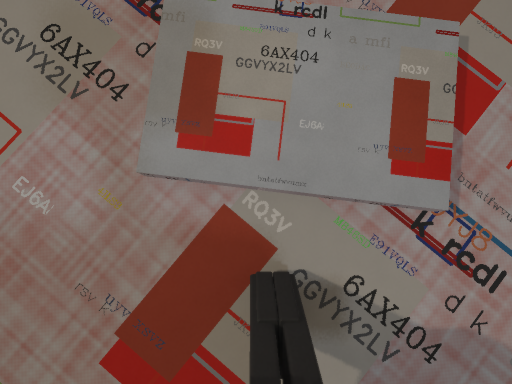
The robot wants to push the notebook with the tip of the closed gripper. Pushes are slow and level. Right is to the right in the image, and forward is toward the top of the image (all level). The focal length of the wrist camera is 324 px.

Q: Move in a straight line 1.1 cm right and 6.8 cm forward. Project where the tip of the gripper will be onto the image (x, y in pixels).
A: (294, 149)

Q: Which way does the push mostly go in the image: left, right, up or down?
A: up

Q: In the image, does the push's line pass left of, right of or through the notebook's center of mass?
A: Through it

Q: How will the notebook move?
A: It slides along with almost no turn.

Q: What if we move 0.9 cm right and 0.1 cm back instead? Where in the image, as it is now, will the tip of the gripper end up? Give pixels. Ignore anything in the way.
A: (292, 298)

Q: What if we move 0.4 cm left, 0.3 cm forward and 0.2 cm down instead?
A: (262, 288)
